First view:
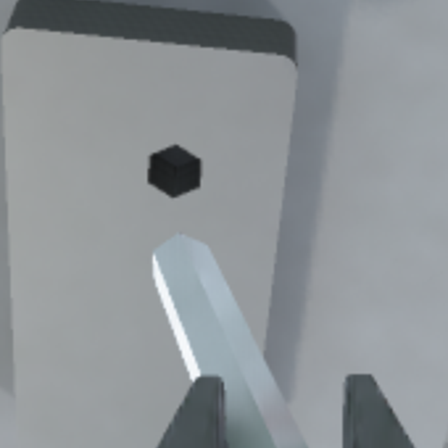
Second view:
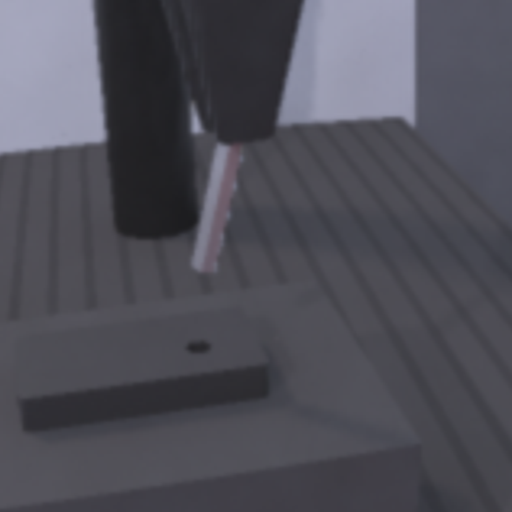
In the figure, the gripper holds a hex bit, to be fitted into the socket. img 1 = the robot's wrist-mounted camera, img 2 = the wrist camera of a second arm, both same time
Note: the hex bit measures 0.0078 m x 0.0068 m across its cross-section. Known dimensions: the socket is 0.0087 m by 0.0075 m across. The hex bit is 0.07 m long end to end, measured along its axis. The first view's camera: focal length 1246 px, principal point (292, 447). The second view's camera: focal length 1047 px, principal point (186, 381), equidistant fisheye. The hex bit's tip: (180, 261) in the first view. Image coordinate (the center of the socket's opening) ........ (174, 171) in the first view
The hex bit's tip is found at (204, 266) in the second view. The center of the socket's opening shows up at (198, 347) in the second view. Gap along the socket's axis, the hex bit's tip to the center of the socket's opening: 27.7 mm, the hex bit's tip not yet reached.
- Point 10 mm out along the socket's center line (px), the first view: (170, 207)
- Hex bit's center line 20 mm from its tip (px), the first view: (209, 328)
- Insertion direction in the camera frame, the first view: [-0.01, -0.65, 0.76]
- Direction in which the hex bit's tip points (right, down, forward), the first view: [-0.23, -0.49, 0.84]
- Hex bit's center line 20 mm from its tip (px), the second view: (216, 209)
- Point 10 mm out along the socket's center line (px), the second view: (196, 318)
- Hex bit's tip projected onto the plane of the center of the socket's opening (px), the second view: (209, 349)
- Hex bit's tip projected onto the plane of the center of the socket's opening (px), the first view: (191, 154)
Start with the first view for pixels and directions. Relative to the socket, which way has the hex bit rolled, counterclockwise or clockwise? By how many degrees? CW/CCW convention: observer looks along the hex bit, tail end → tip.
7° counterclockwise
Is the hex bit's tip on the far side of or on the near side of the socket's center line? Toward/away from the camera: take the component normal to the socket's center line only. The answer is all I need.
Near side
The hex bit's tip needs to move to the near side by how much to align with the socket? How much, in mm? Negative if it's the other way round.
-3.0
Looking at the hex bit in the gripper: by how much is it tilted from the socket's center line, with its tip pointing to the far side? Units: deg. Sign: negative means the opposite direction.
+12
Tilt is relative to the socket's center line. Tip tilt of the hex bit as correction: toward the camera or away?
As correction, the tip should be tilted 12° toward the camera.
